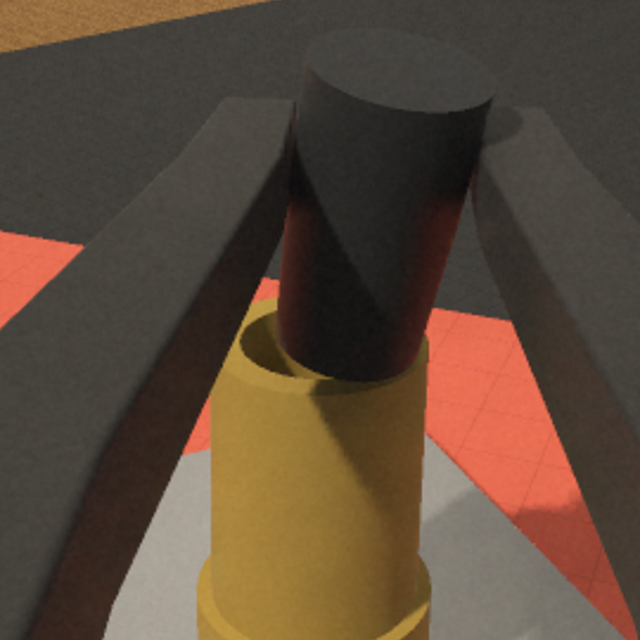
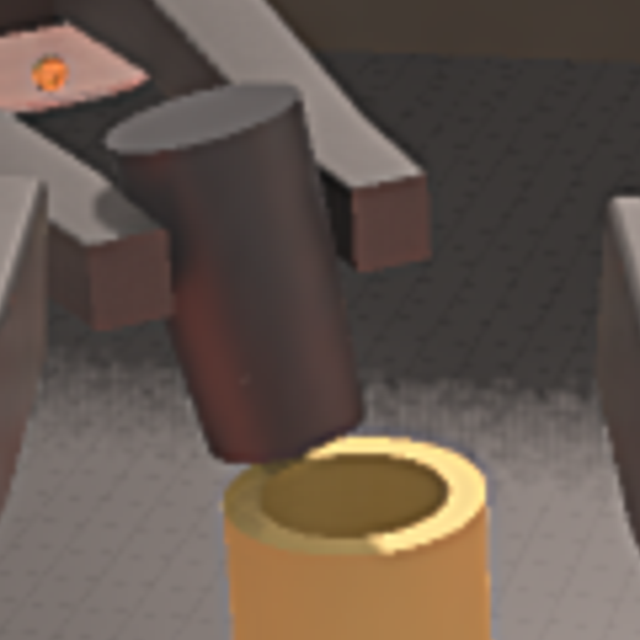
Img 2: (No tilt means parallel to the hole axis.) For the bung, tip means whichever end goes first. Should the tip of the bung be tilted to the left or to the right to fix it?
The tip should be tilted to the left.
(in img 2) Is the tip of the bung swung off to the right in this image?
Yes.
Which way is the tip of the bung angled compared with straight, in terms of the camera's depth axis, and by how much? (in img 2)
Toward the camera, 5°
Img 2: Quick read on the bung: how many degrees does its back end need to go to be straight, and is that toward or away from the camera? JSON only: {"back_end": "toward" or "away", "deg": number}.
{"back_end": "toward", "deg": 5}
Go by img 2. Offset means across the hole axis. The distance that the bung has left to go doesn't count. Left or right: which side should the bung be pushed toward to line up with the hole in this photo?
right
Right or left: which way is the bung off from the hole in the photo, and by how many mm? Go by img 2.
Left, 6.7 mm
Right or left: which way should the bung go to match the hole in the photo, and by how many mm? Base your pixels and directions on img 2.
Right, 6.7 mm
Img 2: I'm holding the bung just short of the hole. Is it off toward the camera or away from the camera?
It's off away from the camera.
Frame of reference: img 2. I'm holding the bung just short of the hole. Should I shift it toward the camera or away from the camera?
I should shift it toward the camera.
